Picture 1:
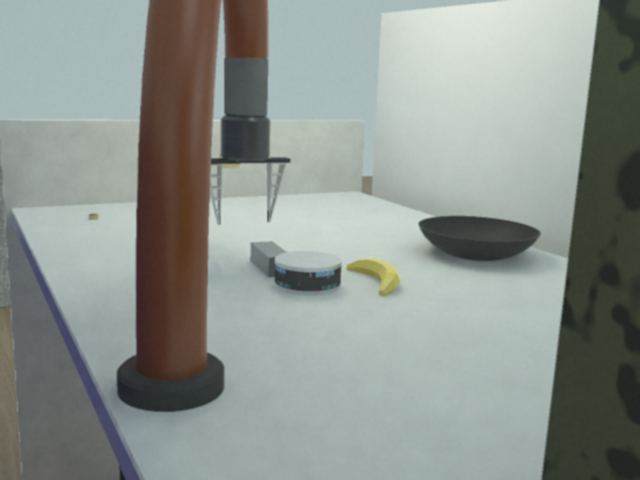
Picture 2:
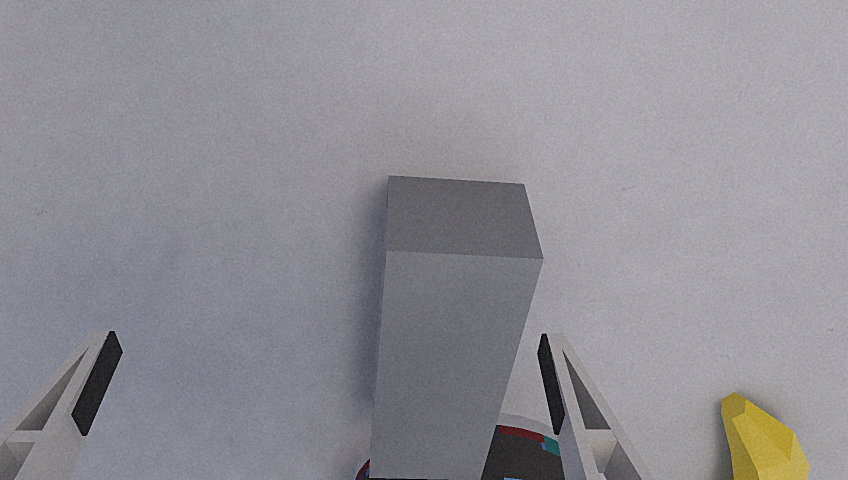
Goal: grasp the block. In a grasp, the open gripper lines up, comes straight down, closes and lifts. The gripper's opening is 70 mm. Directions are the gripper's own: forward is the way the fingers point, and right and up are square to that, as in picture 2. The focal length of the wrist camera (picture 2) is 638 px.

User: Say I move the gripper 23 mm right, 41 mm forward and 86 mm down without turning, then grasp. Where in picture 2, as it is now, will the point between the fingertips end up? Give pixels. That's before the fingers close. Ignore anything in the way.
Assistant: (433, 428)

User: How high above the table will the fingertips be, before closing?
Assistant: 14 mm

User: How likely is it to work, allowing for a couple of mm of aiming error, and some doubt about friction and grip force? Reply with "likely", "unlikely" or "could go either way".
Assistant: likely

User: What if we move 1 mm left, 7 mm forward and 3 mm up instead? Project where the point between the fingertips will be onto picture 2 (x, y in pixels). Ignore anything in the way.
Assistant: (329, 299)

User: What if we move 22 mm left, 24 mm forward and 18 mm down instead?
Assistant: (240, 313)
